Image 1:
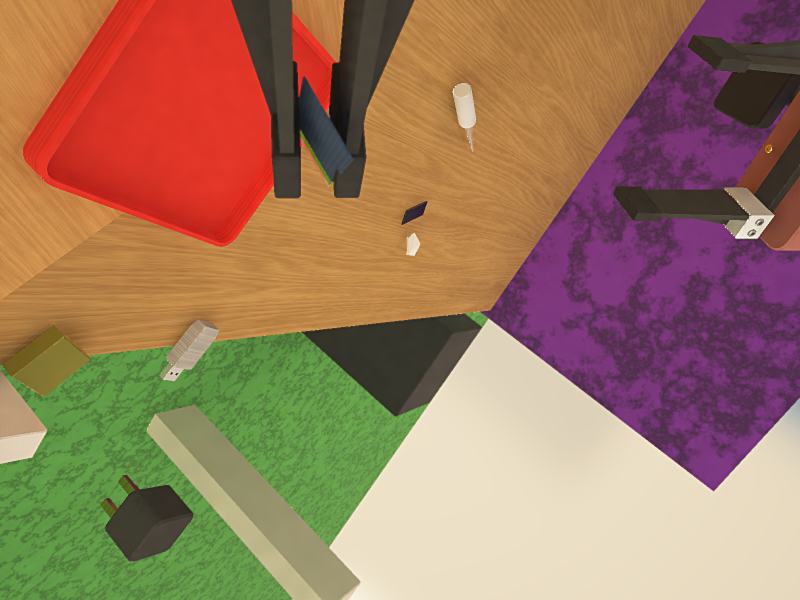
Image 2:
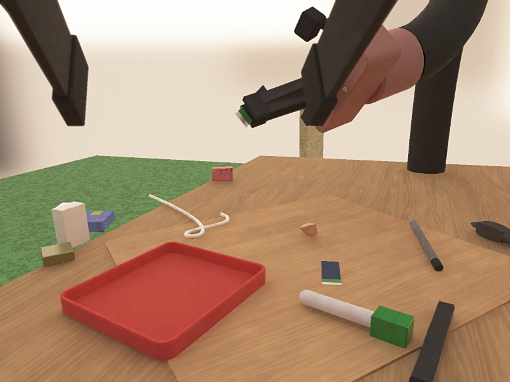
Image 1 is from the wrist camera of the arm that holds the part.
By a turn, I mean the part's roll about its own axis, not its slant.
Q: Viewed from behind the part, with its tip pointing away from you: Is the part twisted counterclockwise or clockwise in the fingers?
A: Counterclockwise
